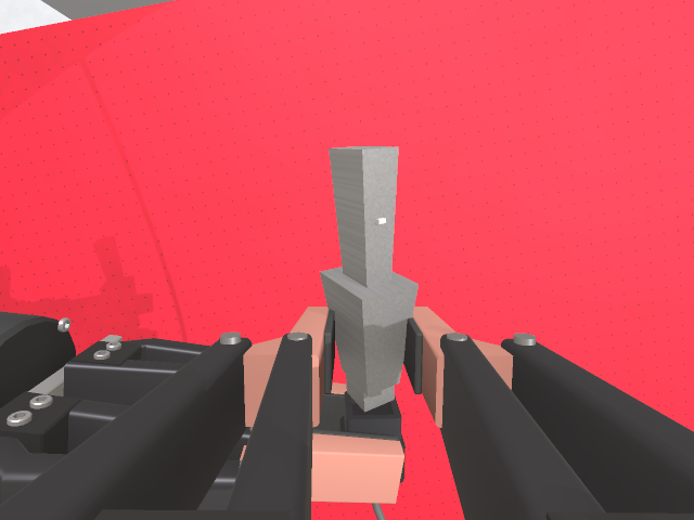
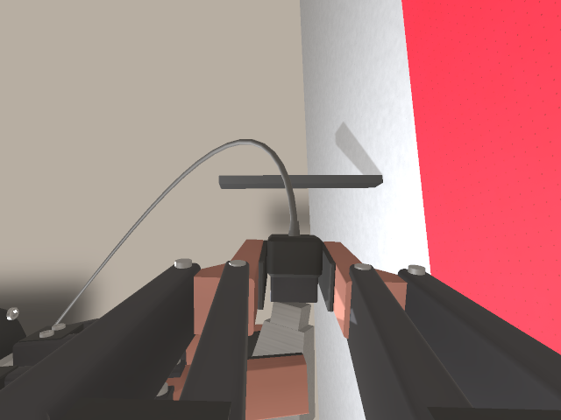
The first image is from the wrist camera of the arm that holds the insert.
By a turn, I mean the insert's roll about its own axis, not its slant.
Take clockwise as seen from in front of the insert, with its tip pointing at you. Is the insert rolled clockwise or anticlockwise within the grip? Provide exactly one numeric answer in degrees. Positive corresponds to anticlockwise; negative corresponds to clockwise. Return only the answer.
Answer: -29
